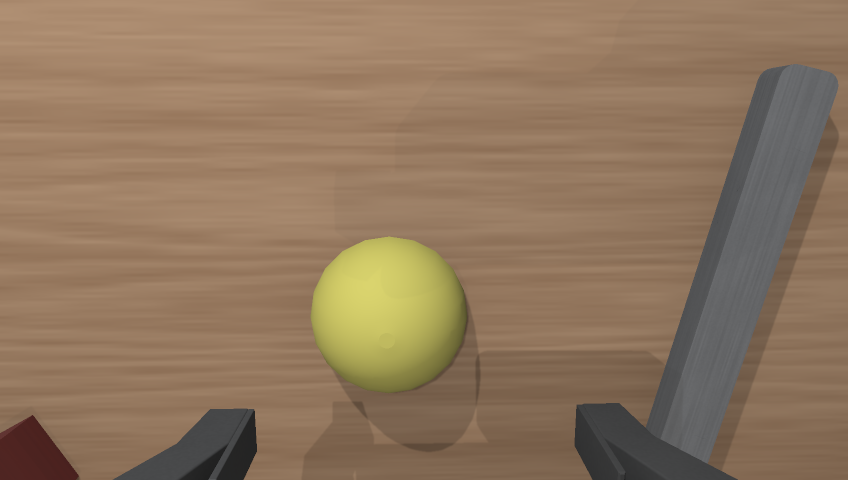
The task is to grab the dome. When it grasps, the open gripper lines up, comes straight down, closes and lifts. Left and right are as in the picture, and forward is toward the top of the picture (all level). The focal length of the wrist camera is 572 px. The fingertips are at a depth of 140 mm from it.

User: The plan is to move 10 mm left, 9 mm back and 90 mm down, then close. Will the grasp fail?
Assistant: Yes.
